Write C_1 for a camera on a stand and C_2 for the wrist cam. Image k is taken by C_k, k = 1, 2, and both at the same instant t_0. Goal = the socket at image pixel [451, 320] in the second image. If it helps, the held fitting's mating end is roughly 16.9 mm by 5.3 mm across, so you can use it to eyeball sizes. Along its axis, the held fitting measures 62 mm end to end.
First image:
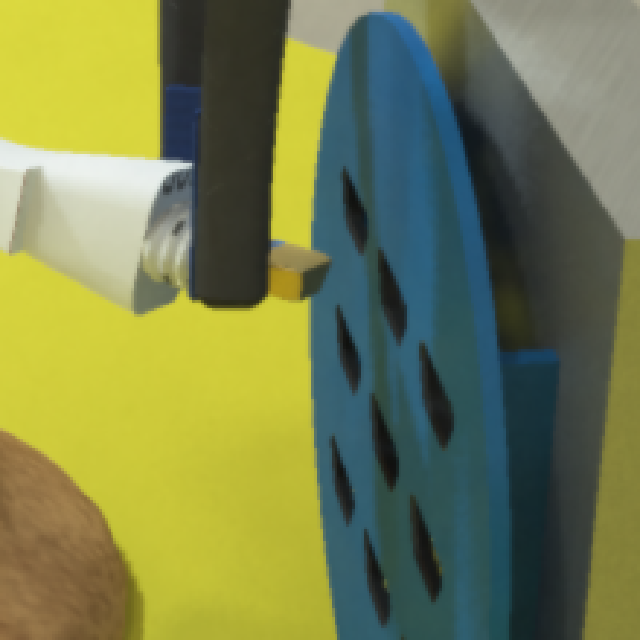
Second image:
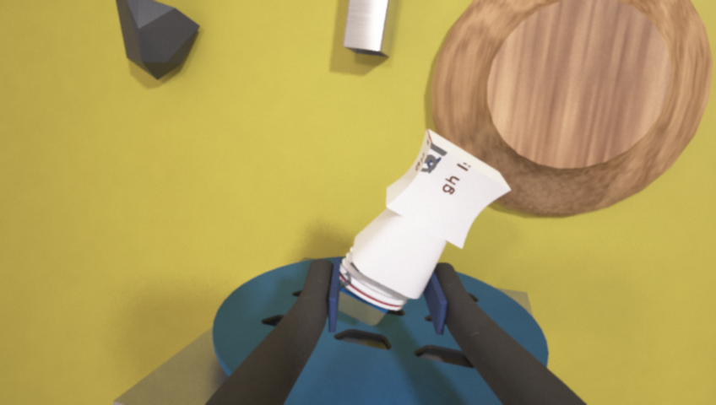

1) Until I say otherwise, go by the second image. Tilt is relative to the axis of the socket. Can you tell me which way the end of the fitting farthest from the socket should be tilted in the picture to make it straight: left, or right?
Left
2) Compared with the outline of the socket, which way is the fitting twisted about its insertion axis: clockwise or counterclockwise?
It's twisted counterclockwise.
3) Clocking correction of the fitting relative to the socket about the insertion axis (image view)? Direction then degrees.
CW 17 deg
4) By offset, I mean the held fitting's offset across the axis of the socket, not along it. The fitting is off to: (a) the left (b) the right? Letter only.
a
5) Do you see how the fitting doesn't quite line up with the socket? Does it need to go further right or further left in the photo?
It needs to go further right.
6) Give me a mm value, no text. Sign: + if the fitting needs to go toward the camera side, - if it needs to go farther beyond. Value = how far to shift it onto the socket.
-26
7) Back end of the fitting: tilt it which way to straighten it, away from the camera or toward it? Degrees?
Away from the camera, 11°
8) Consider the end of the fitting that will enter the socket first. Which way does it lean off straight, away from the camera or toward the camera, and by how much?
Away from the camera, 11°
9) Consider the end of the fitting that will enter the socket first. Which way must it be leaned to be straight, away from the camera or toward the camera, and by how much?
Toward the camera, 11°
